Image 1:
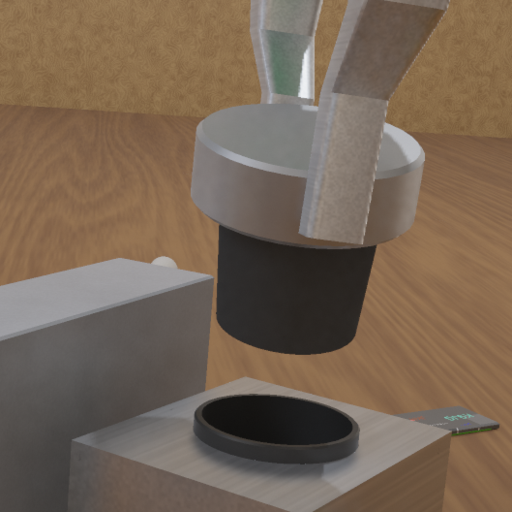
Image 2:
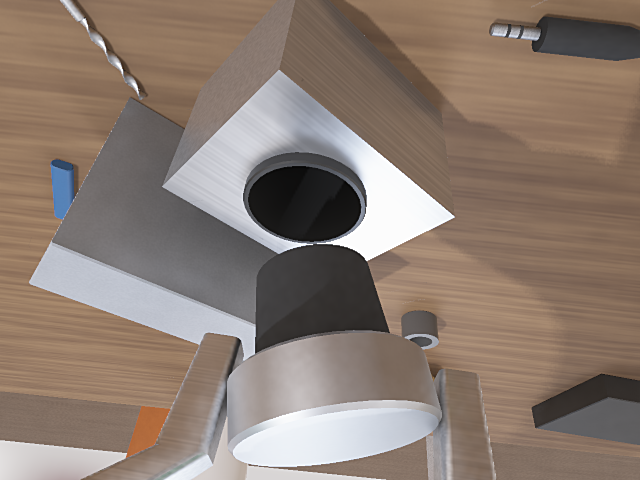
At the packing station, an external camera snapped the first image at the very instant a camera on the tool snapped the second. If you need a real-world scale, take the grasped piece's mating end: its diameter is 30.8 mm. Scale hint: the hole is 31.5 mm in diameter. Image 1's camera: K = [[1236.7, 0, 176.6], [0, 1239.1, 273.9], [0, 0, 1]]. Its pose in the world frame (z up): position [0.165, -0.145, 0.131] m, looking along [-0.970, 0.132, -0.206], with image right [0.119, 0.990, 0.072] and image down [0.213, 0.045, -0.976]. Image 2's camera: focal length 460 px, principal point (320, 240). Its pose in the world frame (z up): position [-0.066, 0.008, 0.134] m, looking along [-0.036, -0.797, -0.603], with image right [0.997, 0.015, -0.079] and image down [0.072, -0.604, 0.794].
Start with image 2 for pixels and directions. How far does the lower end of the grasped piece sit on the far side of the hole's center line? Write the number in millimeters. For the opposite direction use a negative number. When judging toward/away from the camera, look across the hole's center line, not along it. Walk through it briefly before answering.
Image 2: leading end at (313, 277), hole at (304, 207)
Image 1: leading end at (285, 321), hole at (276, 418)
Let g be the gap along the axis, d the offset away from image 2's camera, and s the offset to the right in image 2
s ≈ 4.4 mm
In image 2 it looks 17.0 mm out along the axis: 0.76 g + 0.65 d - 0.01 s = 17.0
In image 1 it looks 0.0 mm across the axis (right is positive): -0.99 d + 0.15 s = 0.0
Solving: g = 21.9 mm, d = 0.7 mm
So: 0.7

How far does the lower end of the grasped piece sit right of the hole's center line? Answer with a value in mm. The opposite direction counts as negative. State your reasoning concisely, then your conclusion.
Leading end at (313, 277), hole at (304, 207)
Gap along the axis ≈ 22.0 mm
Pushed straight in, it lands at (320, 211)
Its miss has a component of 15.9 px right
Scale that way ≈ 3.59 px/mm
Offset = 15.9 / 3.59 = 4.4 mm
So: 4.4

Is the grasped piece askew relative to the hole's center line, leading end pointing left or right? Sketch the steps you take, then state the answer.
Leading end at (313, 277)
30 mm back along its center line: (330, 396)
If it were straight, that would be at (300, 396)
The difference has a component of 29.8 px right
At about 4.72 px/mm, that's 29.8 / 4.72 = 6.3 mm
Its back end leans asin(6.3 / 30) = 12° that way, so its leading end points left
So: left
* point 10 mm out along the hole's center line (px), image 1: (281, 372)
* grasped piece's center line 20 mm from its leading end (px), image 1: (298, 229)
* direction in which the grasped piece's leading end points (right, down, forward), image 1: [-0.08, 0.91, 0.41]
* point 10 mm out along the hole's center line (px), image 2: (300, 235)
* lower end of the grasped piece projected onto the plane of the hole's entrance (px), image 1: (276, 425)
